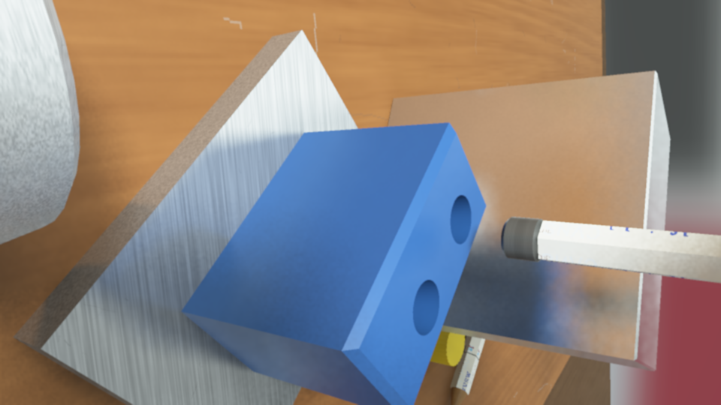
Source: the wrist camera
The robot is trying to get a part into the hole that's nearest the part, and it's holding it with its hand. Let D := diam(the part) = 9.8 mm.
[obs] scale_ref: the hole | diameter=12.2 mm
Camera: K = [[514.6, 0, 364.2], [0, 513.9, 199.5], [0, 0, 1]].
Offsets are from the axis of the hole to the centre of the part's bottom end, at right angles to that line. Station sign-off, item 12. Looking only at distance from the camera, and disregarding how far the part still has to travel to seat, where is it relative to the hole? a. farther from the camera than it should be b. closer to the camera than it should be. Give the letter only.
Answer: a

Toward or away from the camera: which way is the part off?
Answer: Away from the camera

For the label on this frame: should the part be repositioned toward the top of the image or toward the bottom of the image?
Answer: Top

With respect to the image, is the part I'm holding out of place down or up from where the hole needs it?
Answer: down

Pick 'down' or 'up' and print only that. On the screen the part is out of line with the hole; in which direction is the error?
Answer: down

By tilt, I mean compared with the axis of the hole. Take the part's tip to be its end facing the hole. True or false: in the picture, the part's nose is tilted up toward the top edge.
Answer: True

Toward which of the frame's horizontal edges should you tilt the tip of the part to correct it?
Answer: Toward the bottom edge
